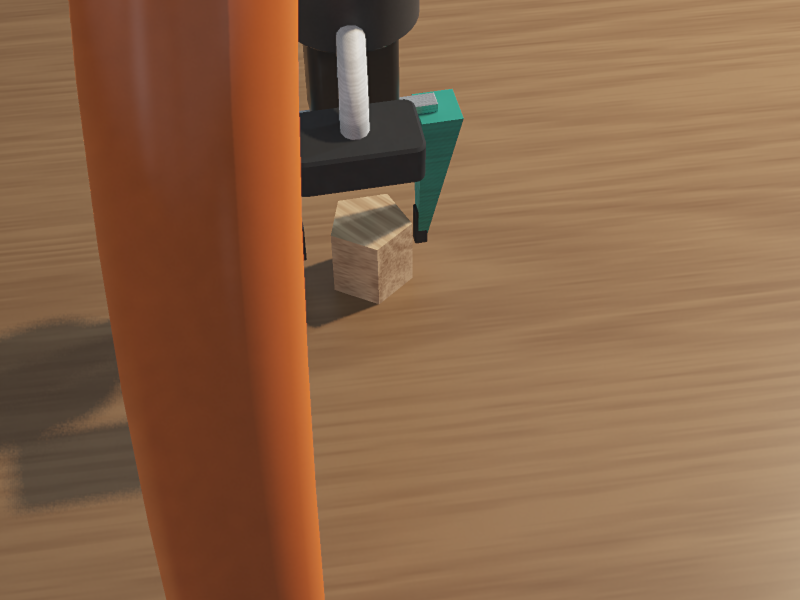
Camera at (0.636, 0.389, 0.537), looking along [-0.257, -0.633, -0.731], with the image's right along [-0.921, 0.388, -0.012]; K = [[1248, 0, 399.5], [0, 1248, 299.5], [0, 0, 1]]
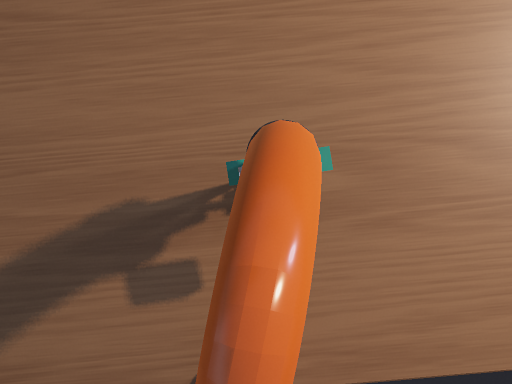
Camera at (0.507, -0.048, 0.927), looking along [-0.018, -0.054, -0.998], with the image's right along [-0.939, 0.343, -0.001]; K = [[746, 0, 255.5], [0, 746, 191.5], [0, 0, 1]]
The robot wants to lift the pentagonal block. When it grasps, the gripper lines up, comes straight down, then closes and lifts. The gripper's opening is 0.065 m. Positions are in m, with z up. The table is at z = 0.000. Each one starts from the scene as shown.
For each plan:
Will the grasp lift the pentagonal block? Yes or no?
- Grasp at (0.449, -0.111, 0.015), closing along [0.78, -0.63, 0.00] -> Yes
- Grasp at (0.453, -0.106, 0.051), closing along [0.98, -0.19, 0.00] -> No
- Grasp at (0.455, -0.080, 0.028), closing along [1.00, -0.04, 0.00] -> No
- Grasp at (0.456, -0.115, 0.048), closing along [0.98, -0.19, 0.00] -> No
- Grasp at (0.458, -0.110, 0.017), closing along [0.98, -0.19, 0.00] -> Yes
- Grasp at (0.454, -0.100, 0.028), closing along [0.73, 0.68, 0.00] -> Yes
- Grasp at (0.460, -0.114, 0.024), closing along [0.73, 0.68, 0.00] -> Yes
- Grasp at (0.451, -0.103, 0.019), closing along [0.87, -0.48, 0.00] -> Yes
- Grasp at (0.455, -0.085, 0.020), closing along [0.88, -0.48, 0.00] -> Yes
